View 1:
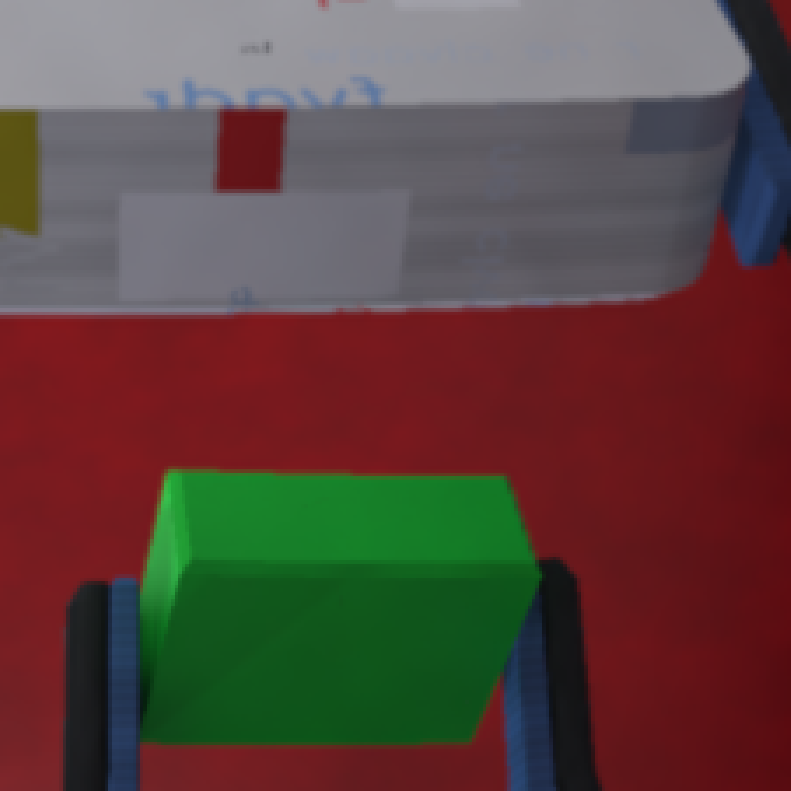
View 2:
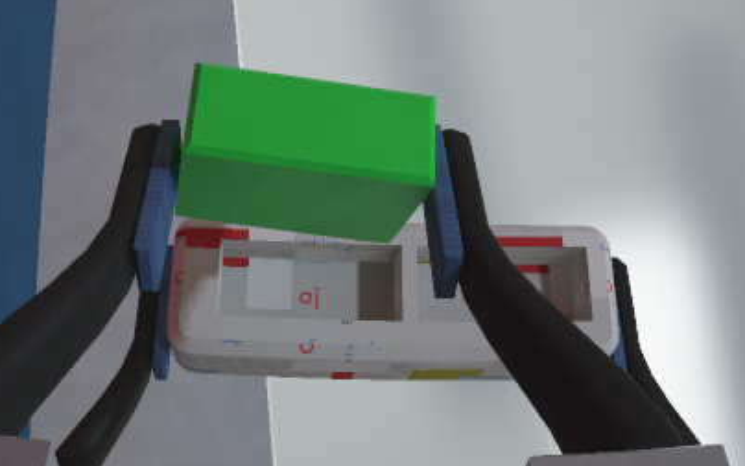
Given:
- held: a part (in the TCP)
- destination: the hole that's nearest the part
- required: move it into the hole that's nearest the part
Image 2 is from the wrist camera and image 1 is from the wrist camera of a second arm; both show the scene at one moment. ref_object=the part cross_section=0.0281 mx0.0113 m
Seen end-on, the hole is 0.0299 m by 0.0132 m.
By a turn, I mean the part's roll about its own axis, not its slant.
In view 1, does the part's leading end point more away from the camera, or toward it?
Toward
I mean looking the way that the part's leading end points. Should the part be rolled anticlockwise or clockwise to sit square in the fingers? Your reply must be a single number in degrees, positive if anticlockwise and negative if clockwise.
3
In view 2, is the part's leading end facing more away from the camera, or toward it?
Away
